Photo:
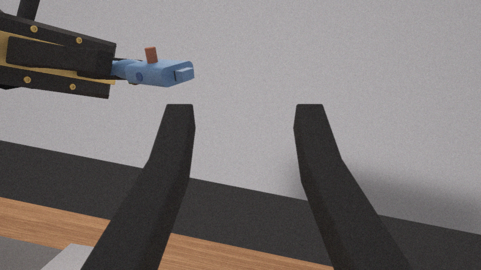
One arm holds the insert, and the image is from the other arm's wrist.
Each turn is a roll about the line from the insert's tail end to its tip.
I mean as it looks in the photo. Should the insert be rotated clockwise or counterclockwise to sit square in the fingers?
clockwise

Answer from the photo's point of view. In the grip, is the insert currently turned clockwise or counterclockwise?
counterclockwise

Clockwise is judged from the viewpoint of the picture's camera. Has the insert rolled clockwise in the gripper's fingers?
no
